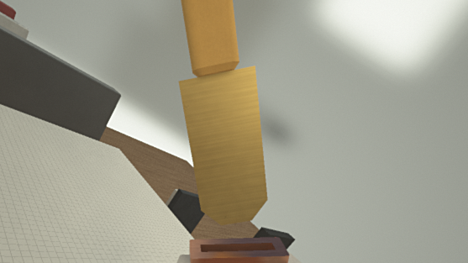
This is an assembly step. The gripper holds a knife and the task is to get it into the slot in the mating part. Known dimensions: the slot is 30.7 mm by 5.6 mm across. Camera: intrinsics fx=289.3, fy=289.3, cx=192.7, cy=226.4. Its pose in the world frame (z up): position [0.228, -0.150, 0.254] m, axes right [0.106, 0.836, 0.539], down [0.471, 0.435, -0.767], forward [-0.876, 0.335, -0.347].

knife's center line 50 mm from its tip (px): (219, 95)
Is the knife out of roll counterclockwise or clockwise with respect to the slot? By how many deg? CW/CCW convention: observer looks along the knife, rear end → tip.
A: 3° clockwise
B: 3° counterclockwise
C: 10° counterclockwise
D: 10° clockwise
A
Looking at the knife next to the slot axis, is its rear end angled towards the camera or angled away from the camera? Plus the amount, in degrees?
away, 7°
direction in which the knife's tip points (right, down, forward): [0.17, 0.93, 0.33]
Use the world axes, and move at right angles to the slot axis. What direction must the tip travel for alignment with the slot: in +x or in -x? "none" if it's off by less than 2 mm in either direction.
+x
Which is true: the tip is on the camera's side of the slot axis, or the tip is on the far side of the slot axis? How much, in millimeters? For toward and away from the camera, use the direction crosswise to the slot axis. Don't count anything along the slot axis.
far side, 6.4 mm
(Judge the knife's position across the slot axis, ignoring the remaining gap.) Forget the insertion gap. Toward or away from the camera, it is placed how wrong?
Too far away from the camera
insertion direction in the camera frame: [0.00, 0.87, 0.48]
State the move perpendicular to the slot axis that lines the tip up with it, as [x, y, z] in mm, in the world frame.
[6.5, -0.4, -0.3]
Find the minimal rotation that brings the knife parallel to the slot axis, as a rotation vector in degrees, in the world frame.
[-9, 8, 6]
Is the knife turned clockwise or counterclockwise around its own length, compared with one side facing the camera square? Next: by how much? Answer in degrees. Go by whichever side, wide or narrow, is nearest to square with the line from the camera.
counterclockwise, 4°
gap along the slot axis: 8.2 mm
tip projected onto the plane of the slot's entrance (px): (234, 239)
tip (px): (236, 222)
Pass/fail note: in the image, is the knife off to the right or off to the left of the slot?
Off to the left
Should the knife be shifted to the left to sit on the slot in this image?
No
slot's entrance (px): (237, 247)
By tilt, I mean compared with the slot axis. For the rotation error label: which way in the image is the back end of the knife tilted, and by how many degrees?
Left, 11°
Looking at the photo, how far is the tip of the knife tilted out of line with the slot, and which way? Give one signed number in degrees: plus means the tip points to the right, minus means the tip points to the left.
11°
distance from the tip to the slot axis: 6.5 mm
